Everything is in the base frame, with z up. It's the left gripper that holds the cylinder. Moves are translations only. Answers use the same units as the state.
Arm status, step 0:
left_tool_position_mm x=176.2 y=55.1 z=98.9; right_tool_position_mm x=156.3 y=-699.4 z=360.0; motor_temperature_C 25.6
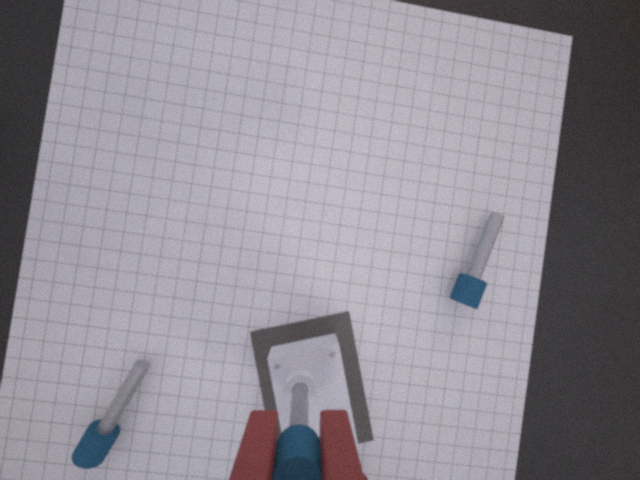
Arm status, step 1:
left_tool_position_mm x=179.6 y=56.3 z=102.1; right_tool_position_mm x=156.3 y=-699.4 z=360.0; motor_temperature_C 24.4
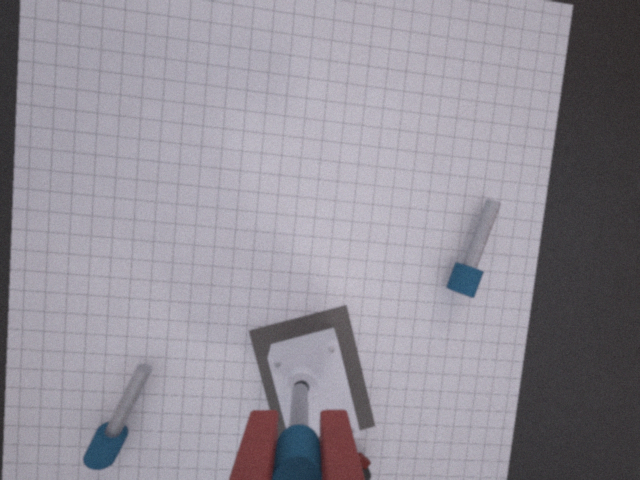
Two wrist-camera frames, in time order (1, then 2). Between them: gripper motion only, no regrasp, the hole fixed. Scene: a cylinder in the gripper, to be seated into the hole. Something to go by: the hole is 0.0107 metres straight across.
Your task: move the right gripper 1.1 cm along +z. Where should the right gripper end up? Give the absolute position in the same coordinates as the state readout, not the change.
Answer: x=156.3 y=-699.4 z=371.0
